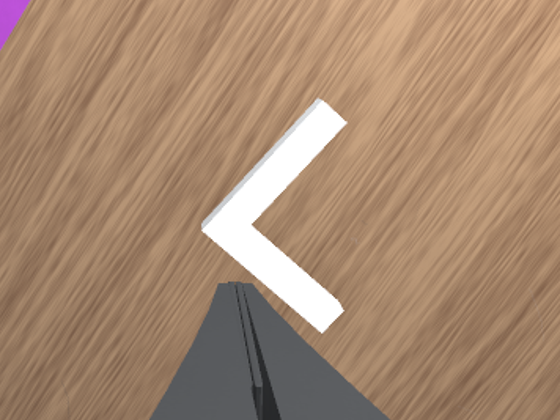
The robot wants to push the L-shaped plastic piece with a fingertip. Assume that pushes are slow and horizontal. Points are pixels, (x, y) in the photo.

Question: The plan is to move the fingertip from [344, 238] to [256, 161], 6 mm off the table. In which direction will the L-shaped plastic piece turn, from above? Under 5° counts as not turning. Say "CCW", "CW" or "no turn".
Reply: CCW
